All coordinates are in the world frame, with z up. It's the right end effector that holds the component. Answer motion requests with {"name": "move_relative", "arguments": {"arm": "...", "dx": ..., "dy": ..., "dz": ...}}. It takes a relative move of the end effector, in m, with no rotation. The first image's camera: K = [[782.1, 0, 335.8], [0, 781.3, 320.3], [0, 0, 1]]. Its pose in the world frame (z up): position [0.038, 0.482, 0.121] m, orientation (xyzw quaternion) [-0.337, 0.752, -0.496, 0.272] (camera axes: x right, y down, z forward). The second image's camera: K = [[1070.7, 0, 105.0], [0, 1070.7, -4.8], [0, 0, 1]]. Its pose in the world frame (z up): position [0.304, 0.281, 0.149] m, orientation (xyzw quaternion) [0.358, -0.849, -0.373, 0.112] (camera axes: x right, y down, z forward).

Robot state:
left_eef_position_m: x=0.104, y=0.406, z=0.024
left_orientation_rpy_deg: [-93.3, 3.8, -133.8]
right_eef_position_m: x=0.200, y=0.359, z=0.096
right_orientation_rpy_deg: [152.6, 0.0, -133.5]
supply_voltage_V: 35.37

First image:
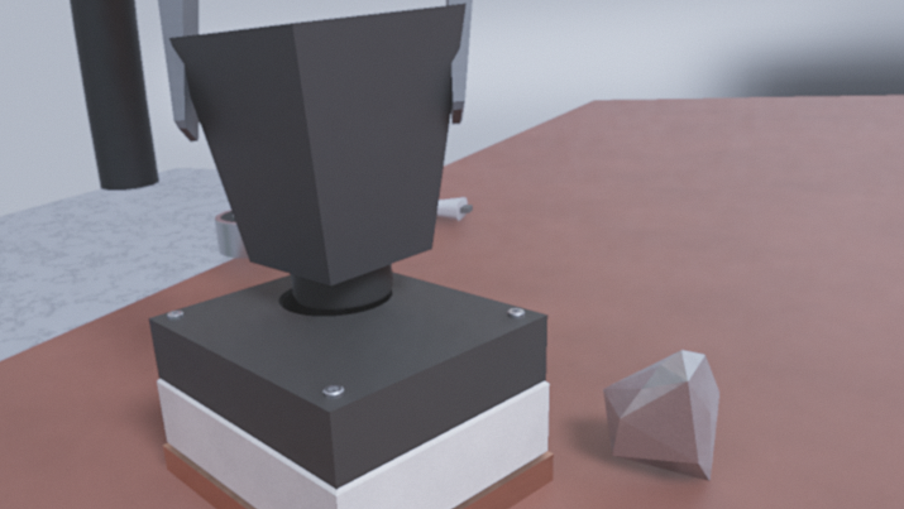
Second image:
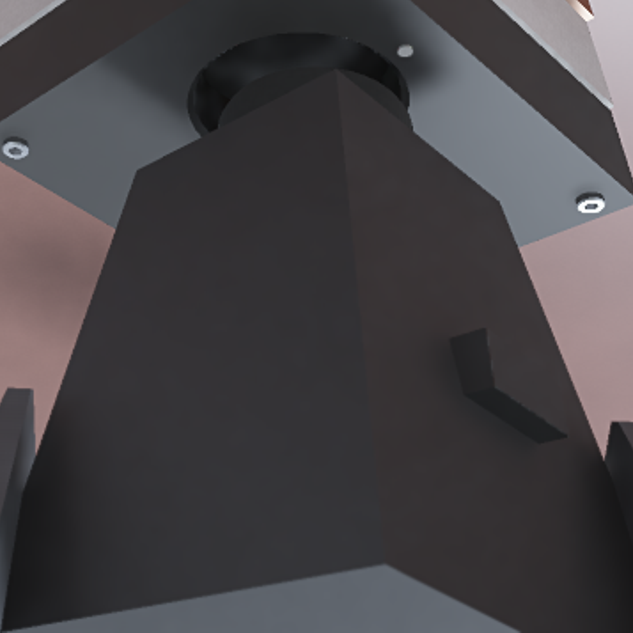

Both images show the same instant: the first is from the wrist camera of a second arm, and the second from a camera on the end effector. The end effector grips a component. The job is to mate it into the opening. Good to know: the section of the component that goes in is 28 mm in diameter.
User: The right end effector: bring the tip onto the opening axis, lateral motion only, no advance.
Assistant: {"name": "move_relative", "arguments": {"arm": "right", "dx": 0.003, "dy": 0.000, "dz": 0.000}}
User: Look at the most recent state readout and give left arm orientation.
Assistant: [-93.3, 3.8, -133.8]
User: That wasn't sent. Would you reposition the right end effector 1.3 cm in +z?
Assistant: {"name": "move_relative", "arguments": {"arm": "right", "dx": 0.000, "dy": 0.000, "dz": 0.013}}
